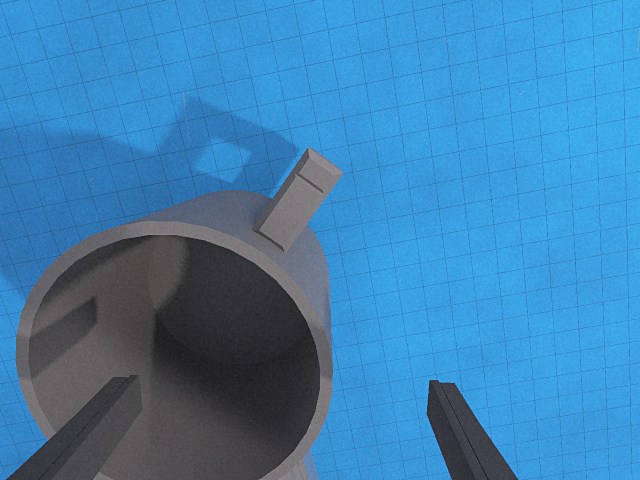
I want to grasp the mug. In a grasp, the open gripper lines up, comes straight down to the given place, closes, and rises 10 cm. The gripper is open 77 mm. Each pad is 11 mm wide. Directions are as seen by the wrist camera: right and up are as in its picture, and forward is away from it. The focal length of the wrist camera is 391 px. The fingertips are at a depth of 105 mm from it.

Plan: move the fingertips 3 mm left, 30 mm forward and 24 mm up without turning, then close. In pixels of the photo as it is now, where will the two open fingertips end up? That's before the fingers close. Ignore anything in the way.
(173, 287) and (395, 291)

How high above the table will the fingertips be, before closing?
45 mm

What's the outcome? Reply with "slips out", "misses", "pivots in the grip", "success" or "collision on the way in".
success
